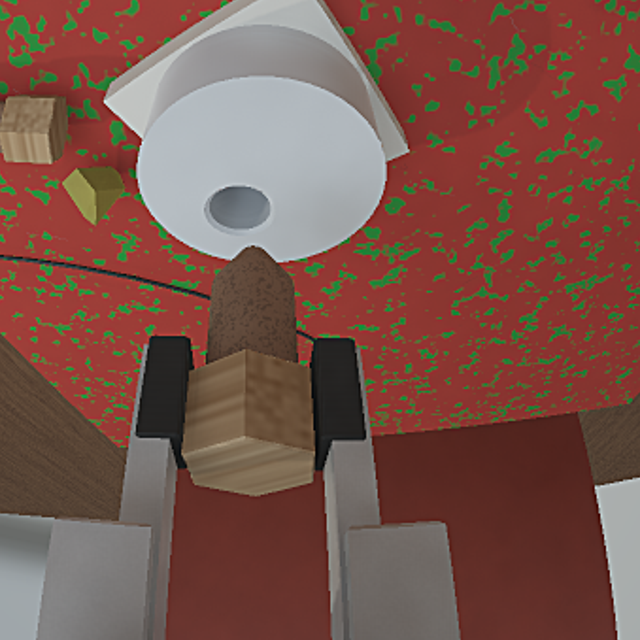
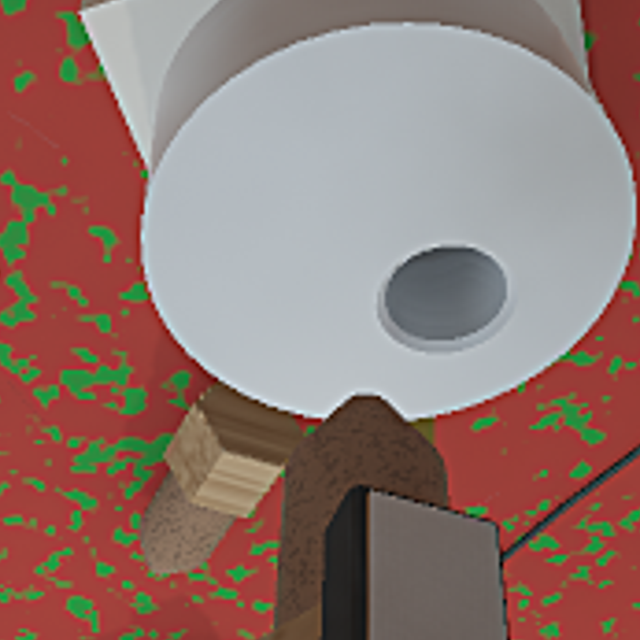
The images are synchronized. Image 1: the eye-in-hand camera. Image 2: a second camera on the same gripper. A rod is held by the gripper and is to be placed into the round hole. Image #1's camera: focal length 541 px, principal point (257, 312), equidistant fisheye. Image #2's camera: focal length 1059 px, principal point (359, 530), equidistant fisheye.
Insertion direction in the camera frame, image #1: [0.01, -0.82, 0.57]
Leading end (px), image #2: (365, 412)
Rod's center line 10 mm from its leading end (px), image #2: (365, 463)
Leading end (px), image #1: (253, 255)
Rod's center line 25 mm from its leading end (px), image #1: (252, 325)
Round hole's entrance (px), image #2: (447, 300)
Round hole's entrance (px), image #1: (239, 211)
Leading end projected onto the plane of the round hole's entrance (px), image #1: (255, 165)

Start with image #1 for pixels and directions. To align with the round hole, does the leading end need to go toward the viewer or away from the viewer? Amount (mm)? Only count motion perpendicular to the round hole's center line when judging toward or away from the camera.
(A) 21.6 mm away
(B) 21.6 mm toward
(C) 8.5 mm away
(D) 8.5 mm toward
A

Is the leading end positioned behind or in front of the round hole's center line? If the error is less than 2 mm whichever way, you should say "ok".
In front
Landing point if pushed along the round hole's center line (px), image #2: (344, 247)

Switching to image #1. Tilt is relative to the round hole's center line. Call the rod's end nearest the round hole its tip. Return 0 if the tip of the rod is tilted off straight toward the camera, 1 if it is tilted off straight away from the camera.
1

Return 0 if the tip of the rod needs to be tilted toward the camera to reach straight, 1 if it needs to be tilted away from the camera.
0

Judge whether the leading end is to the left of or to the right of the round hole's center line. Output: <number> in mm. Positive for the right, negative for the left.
4.7

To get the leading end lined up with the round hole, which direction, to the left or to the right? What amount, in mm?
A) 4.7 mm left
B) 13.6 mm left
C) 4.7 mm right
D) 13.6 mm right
A
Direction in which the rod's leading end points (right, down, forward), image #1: [0.00, -0.76, 0.65]
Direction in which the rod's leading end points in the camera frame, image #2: [0.00, -0.76, 0.65]
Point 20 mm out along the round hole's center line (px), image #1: (237, 254)
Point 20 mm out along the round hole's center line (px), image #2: (465, 379)

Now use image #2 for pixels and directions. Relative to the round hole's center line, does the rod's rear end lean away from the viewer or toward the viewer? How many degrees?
3° toward

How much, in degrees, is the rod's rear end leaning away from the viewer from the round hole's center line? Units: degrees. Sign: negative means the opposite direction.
-3

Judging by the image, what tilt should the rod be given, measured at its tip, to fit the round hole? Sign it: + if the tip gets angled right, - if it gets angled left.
-5°

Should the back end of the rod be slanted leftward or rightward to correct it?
It should be slanted rightward.
